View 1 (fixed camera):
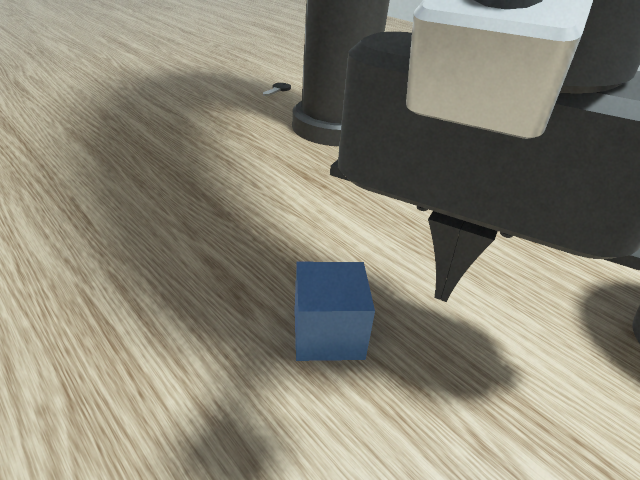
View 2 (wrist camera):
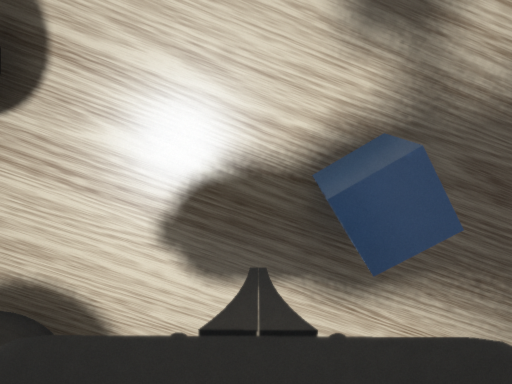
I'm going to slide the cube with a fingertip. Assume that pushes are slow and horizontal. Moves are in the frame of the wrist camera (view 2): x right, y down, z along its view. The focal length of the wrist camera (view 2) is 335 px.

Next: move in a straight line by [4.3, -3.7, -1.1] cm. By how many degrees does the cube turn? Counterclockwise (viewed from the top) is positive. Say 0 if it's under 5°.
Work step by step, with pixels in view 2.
The push goes from [258, 279] to [377, 185].
In view 2, it goes mostly right.
The center of mass is at [379, 199]. Projected to the push's height, it's at [390, 209].
The push's line passes above the center of mass.
Pushing right, above the center of mass, turns it clockwise.
Answer: -40

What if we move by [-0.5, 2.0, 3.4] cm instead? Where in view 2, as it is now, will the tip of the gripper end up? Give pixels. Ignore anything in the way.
[246, 303]

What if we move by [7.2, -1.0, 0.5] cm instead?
[434, 252]
